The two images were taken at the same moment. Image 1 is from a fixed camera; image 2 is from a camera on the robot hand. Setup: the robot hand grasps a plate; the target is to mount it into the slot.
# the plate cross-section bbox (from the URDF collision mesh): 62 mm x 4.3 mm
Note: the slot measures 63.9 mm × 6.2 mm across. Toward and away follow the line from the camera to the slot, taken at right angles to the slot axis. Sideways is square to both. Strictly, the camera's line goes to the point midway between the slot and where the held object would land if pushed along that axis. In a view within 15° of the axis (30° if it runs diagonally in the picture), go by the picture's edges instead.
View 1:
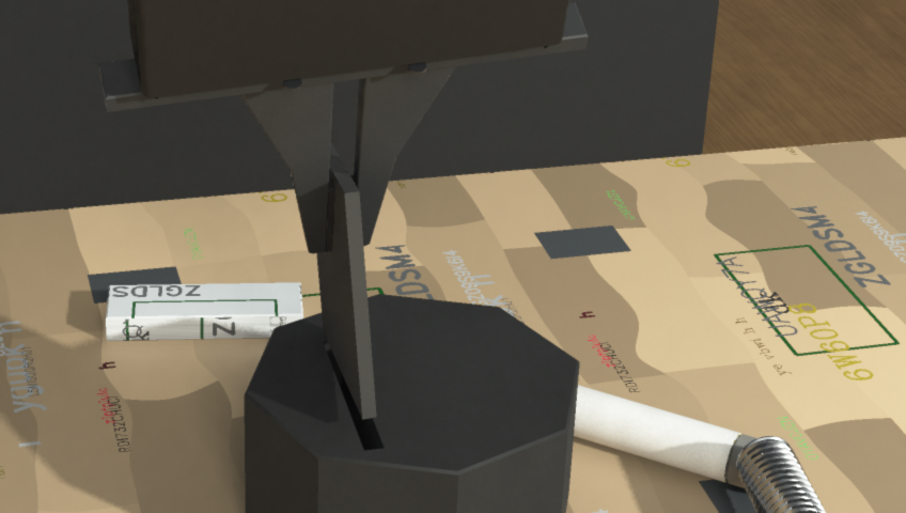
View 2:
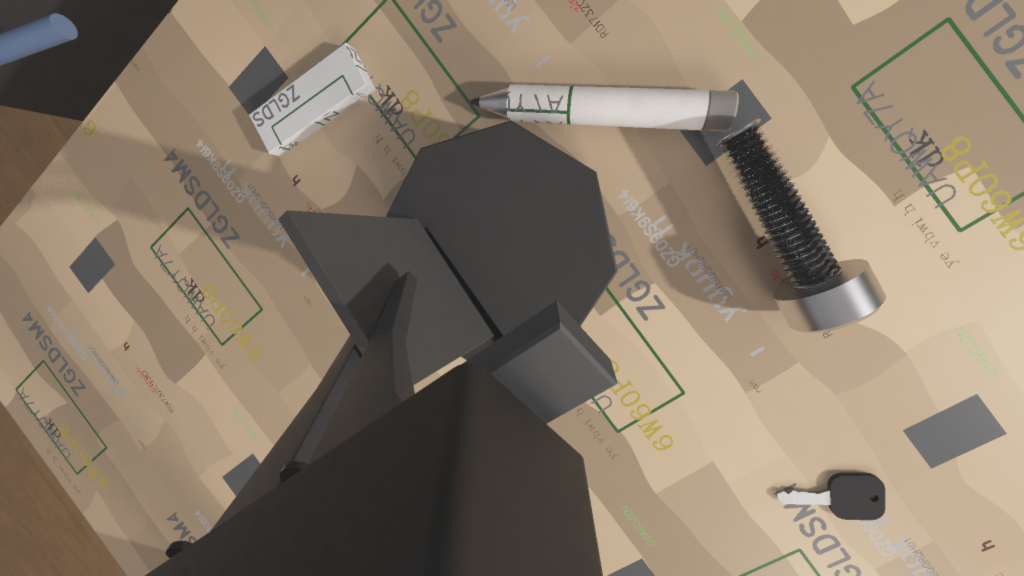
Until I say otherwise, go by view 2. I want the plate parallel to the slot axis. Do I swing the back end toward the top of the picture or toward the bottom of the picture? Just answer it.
Down

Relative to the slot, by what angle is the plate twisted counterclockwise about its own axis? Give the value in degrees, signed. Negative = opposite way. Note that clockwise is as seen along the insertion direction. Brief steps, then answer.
Across its leading end, its midline runs from (414, 222) to (490, 338)
Matched to the slot, that would run from (414, 222) to (490, 338)
So it's rolled about 0°
Answer: 0

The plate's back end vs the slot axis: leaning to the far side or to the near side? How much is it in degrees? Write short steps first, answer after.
Leading end at (451, 279)
50 mm back along its center line: (385, 293)
If it were straight, that would be at (400, 298)
The difference has a component of 12.3 px to the far side
At about 2.72 px/mm, that's 12.3 / 2.72 = 4.5 mm
Its back end leans asin(4.5 / 50) = 5° that way, so its leading end points to the near side
Answer: 5° to the far side

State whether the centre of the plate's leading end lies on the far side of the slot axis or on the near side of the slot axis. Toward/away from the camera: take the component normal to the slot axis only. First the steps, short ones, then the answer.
View 2: leading end at (451, 279), slot at (462, 288)
View 1: leading end at (348, 372), slot at (352, 392)
Let g be the gap along the axis, d the offset away from view 2's camera, and s the offset downward in view 2
s ≈ -5.5 mm
In view 2 it looks 2.4 mm out along the axis: 0.35 g + 0.94 d + 0.04 s = 2.4
In view 1 it looks 6.2 mm out along the axis: 0.85 g + 0.01 d - 0.53 s = 6.2
Solving: g = 3.8 mm, d = 1.4 mm
Answer: Far side
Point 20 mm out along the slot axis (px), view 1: (353, 337)
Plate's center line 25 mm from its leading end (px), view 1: (342, 300)
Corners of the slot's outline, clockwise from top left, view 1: (322, 341), (341, 340), (384, 448), (364, 450)
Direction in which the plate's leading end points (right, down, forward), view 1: [0.05, 0.91, 0.41]
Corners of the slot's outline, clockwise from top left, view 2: (416, 234), (426, 226), (508, 342), (497, 350)
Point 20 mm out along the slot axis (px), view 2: (446, 295)
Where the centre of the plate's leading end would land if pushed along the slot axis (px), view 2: (454, 278)
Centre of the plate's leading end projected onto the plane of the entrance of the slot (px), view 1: (348, 383)

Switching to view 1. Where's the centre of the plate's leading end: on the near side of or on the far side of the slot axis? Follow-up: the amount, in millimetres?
5.5 mm to the far side

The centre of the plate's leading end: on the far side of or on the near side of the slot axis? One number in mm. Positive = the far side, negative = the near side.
+5.5
